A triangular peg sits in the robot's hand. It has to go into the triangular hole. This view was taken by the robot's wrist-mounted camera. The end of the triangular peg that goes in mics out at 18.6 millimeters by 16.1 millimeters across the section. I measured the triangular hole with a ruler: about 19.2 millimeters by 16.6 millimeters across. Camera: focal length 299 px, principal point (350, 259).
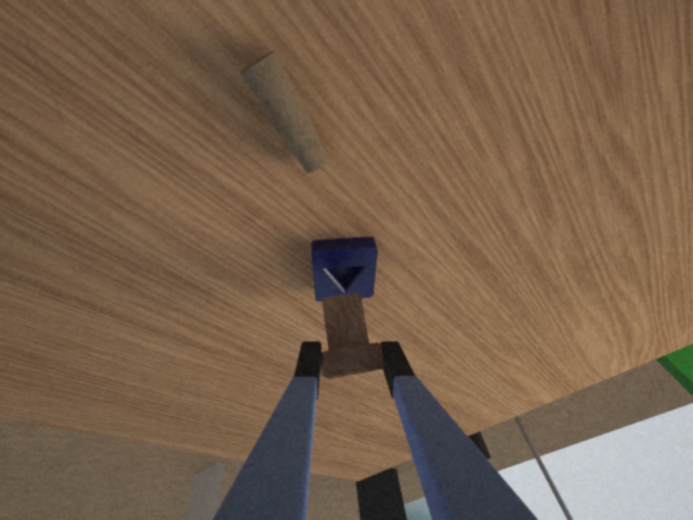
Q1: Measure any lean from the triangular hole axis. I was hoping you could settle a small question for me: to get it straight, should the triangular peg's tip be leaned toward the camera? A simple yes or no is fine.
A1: No
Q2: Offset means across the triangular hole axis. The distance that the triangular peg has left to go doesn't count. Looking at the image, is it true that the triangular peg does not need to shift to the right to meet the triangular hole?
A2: No
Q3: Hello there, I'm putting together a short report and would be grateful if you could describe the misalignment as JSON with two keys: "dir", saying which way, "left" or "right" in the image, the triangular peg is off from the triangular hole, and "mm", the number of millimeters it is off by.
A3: {"dir": "left", "mm": 4.3}
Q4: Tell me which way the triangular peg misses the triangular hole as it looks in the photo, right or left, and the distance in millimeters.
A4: Left, 4.3 millimeters
